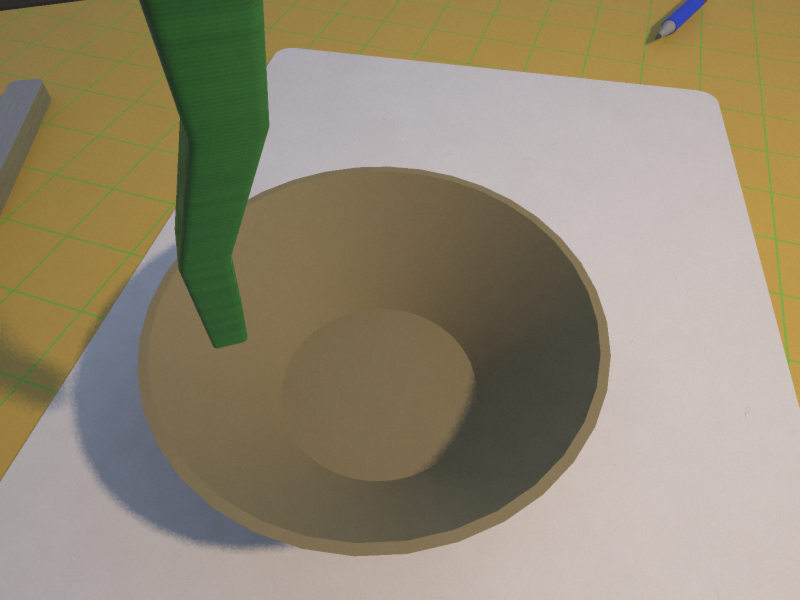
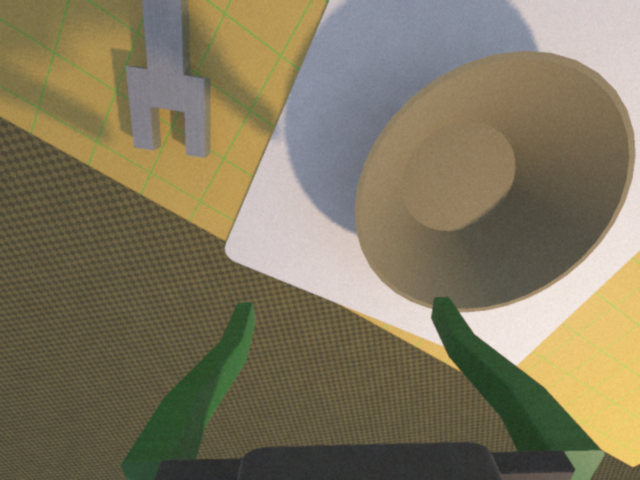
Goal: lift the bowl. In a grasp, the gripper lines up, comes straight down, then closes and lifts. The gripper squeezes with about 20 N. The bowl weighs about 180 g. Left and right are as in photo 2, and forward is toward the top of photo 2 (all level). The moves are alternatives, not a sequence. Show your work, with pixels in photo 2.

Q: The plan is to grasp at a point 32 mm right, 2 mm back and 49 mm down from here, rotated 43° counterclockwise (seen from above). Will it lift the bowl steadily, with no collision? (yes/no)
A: Open fingertips: [335, 304] and [444, 218]
Their height above the table: 65 mm
Way in: clear.
Between the pads: nothing. They close 8 mm short of it.
Answer: no

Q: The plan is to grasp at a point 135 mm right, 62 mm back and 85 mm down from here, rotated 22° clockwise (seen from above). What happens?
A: Open fingertips: [446, 288] and [541, 318]
Their height above the table: 30 mm
Way in: a finger hits the bowl at [447, 309].
Answer: A finger hits the bowl on the way in.

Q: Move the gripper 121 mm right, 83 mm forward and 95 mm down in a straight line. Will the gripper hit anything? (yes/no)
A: Path of the gripper's tip: [343, 311] to [518, 119]
Height above the table: 115 mm to 19 mm
After 140 mm, a finger hits the bowl at [578, 137].
Answer: yes
